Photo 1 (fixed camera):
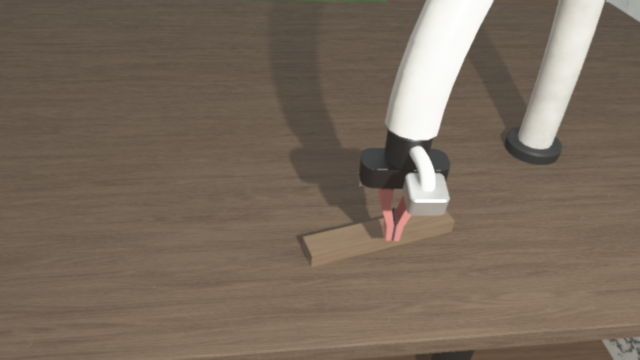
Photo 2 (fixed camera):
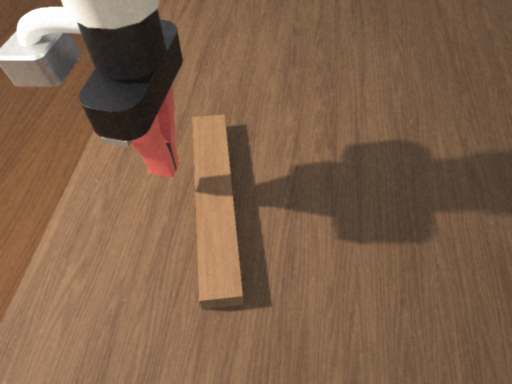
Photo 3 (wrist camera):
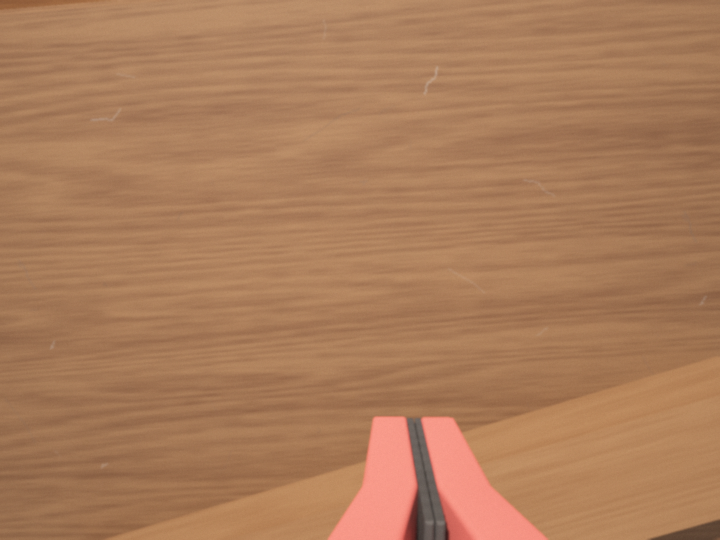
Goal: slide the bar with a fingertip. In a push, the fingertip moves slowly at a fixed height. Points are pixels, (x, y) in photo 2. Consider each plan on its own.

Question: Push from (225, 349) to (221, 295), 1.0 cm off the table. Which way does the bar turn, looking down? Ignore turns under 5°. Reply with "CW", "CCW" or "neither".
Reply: neither

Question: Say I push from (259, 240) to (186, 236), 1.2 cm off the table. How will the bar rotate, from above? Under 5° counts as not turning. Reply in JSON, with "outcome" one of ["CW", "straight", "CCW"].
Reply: {"outcome": "CW"}

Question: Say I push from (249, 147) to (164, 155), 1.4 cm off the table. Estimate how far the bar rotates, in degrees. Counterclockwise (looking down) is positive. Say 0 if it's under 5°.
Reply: 36

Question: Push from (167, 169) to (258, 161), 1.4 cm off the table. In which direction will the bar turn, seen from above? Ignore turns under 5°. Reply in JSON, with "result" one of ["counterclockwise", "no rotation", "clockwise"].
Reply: {"result": "clockwise"}

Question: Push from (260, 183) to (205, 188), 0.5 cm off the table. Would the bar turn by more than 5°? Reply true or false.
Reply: true

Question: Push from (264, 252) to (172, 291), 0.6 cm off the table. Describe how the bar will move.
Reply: It slides, and turns clockwise by about 30° (seen from above).

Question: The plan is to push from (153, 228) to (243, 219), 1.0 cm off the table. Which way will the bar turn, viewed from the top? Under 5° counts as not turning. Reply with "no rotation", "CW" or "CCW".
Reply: CCW

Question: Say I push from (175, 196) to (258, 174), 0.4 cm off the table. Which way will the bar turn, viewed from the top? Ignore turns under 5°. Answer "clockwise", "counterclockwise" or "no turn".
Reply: clockwise
